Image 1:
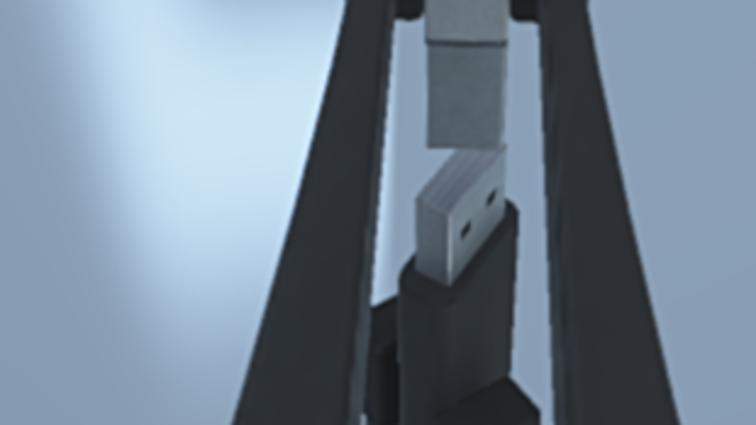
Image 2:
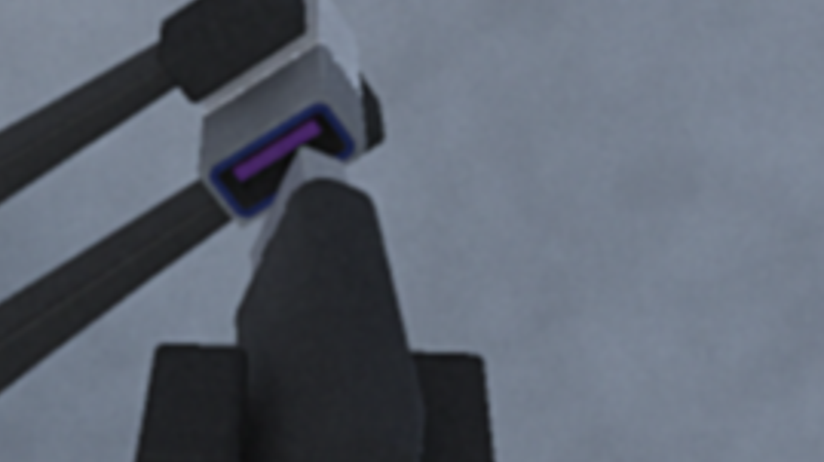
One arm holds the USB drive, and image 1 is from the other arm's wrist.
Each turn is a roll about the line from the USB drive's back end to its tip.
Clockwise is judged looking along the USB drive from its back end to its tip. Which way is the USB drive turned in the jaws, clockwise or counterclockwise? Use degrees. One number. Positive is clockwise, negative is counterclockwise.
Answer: 22.7
